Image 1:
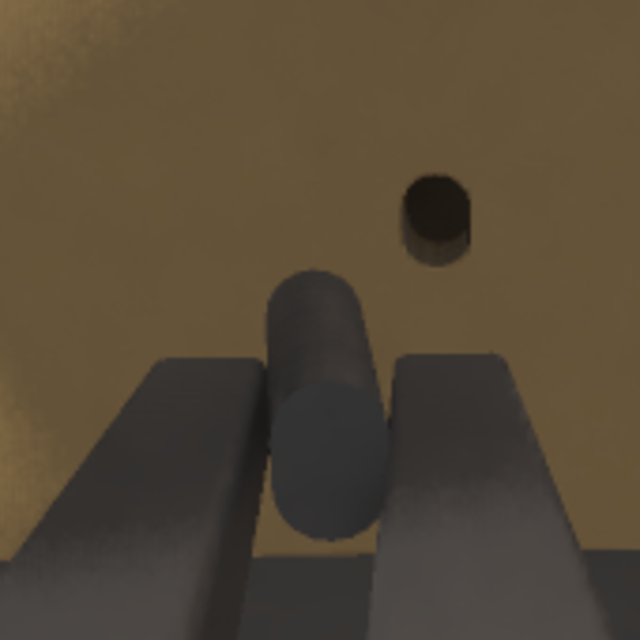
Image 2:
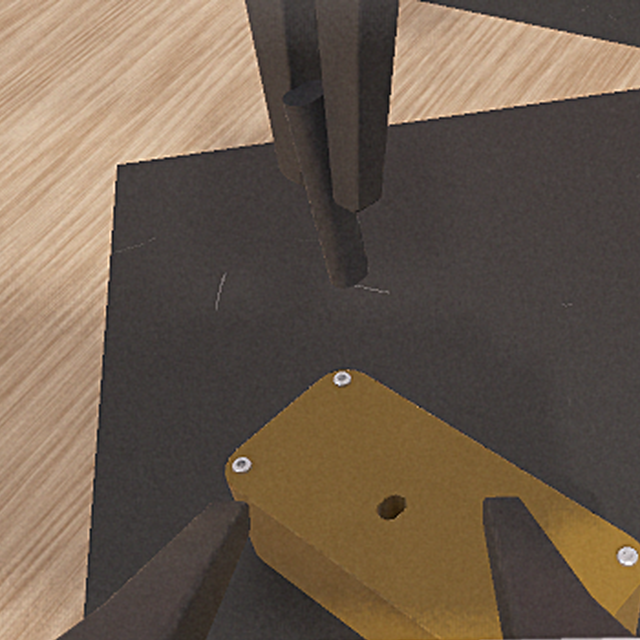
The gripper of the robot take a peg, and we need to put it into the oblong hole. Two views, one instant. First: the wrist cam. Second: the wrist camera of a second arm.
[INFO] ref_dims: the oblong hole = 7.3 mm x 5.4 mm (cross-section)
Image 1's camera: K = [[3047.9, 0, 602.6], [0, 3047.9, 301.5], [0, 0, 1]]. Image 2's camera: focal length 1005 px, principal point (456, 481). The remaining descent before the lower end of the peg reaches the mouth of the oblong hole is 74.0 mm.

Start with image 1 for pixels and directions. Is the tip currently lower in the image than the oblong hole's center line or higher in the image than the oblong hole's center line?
higher
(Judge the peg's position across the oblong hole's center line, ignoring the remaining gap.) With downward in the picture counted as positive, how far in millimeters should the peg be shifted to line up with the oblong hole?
+4 mm
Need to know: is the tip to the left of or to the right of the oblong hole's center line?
left
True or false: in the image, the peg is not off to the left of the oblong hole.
False
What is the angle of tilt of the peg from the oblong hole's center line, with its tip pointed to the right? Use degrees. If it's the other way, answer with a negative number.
-4
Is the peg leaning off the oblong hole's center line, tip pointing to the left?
yes
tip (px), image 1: (314, 335)
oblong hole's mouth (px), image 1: (436, 221)
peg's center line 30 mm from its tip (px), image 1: (329, 452)
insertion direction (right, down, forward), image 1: [-0.04, -0.16, 0.99]
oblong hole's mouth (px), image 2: (391, 506)
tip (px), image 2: (350, 275)
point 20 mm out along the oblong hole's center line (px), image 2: (381, 451)
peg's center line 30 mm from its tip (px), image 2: (308, 105)
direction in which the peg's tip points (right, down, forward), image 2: [0.11, 0.64, 0.76]
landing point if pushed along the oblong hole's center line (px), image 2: (397, 528)
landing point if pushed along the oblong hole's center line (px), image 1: (368, 175)
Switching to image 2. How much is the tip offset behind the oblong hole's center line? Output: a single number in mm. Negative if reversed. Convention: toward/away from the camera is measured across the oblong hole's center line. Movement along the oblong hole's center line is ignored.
-6
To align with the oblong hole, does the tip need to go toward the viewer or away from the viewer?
away
